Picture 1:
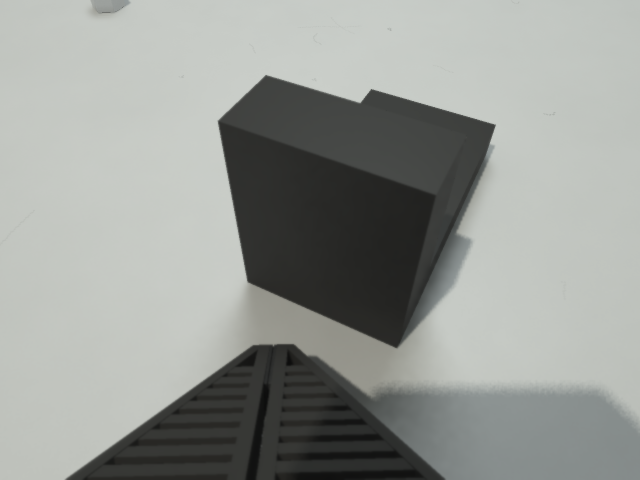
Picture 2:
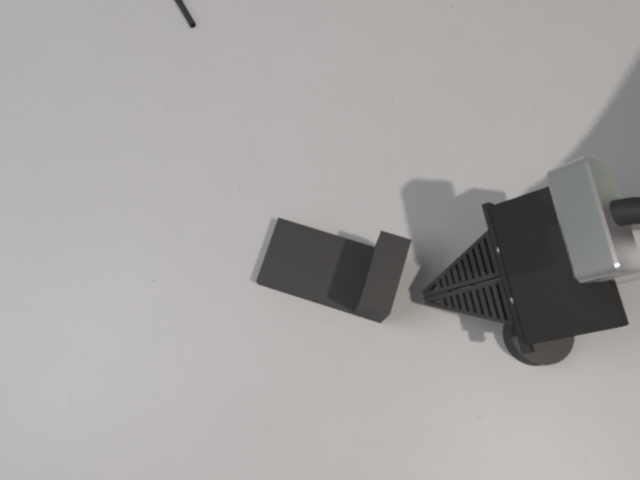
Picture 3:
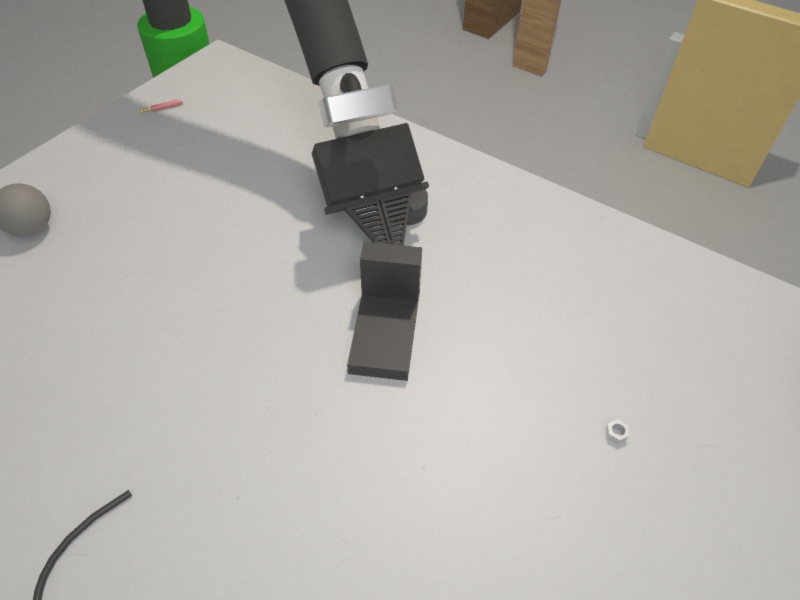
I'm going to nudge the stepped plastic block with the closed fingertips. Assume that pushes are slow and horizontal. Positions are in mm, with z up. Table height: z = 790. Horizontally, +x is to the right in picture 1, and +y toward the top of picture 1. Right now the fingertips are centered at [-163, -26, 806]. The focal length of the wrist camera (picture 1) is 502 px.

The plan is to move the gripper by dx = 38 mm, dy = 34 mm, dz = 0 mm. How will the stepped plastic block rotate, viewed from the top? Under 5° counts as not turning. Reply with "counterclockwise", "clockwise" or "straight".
counterclockwise
